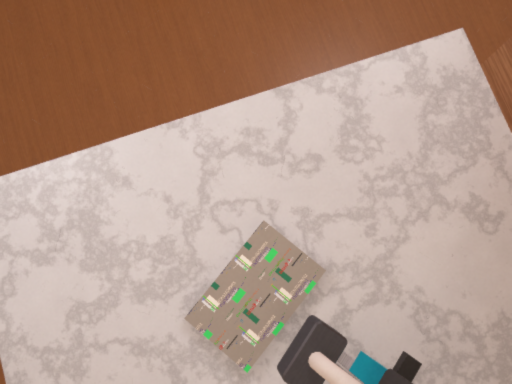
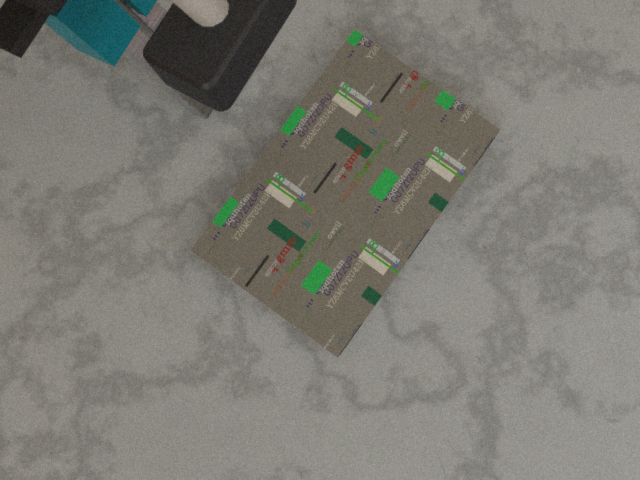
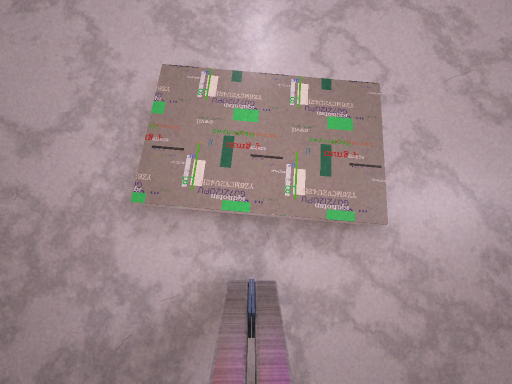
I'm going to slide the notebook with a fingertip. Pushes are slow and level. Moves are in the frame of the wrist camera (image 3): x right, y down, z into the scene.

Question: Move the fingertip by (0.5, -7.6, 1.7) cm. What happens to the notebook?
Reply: It slides along with almost no turn.

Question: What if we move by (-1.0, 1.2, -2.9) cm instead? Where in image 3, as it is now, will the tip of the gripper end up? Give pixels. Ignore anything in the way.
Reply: (224, 356)

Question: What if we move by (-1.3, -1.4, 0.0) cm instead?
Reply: (226, 264)

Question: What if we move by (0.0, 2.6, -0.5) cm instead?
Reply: (251, 346)

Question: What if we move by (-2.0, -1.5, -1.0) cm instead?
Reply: (210, 270)

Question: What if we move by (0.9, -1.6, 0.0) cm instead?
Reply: (267, 259)
